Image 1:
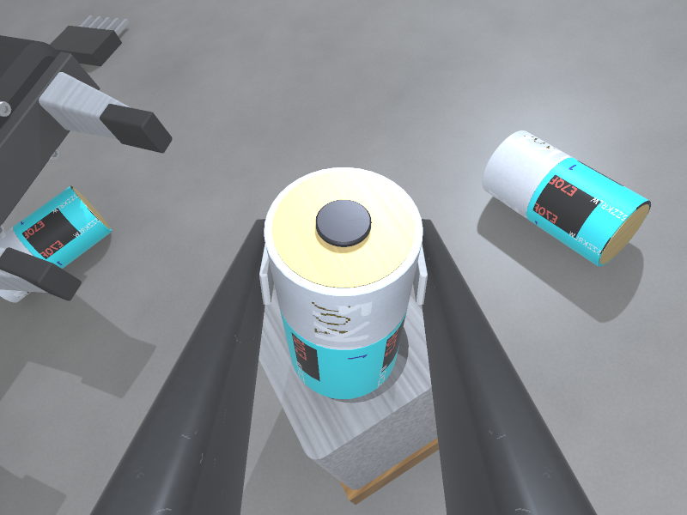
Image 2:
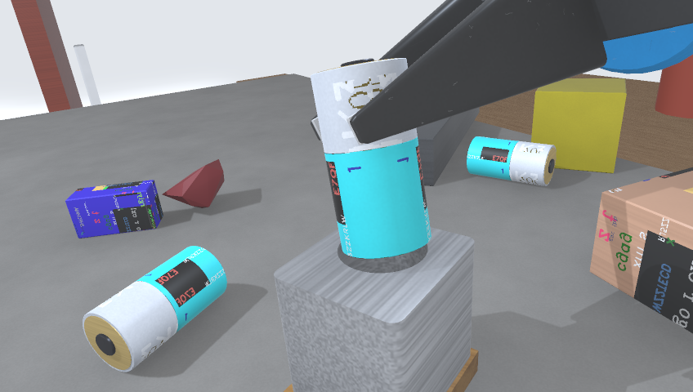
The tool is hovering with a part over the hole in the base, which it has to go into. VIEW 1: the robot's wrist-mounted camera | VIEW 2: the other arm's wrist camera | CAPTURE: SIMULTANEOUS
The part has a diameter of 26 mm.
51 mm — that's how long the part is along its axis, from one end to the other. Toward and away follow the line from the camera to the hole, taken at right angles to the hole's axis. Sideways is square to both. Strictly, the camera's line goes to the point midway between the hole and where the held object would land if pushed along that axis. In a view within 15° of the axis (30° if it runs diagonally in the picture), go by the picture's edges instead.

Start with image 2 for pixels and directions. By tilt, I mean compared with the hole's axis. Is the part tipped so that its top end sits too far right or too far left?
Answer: left
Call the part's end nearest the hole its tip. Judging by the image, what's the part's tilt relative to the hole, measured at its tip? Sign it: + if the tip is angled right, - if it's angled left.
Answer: 6°
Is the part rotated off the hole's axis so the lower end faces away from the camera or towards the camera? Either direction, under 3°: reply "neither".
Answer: towards
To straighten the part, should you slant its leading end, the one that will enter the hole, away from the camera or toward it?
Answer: away
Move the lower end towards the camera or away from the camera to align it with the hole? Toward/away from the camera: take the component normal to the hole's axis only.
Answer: away
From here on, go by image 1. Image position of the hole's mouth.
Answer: [354, 349]
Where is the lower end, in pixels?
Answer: [343, 347]
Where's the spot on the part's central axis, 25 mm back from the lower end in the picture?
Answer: [343, 298]
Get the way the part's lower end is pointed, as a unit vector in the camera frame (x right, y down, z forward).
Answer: [0.00, 0.54, 0.84]
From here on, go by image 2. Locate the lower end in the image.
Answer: [386, 242]
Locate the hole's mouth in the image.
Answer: [382, 248]
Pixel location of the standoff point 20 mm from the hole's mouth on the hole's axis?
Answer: [378, 185]
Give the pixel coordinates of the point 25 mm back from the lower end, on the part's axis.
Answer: [372, 158]
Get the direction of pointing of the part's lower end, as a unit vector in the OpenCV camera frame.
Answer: [0.17, 0.96, 0.21]
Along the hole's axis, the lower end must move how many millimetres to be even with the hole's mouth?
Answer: 2.7 mm
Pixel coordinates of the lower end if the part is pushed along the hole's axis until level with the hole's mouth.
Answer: [386, 251]
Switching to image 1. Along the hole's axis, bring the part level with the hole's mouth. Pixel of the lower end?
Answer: [345, 351]
